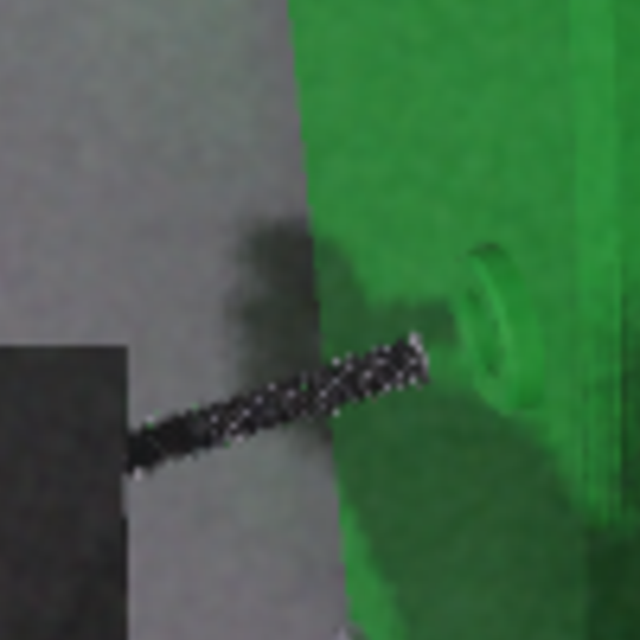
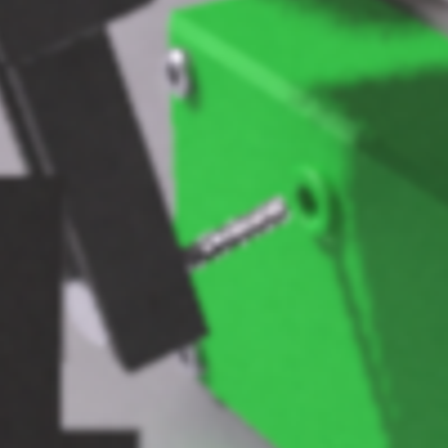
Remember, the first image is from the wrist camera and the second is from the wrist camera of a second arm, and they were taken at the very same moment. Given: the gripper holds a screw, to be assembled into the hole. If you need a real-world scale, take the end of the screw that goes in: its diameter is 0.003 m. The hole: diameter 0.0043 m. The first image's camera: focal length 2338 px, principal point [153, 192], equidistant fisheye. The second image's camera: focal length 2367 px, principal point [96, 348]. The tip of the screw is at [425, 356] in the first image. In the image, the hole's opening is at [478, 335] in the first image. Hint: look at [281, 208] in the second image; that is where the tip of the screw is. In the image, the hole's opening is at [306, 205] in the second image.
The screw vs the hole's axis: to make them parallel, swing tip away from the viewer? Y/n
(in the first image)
Yes
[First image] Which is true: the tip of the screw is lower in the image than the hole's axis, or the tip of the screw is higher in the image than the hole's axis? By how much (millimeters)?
0 mm
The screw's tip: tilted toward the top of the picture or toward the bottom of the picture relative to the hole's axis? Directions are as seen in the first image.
Up
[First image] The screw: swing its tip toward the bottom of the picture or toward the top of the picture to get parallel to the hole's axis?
Down
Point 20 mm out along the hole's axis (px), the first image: [106, 432]
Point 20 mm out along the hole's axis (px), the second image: [146, 252]
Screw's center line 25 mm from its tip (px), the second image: [101, 306]
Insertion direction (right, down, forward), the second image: [0.88, -0.27, 0.38]
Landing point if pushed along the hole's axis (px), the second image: [306, 201]
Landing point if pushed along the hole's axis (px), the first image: [482, 341]
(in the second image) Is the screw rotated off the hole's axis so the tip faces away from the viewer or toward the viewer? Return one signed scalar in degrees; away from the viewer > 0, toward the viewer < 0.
4
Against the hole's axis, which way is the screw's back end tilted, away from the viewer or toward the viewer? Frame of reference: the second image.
Toward
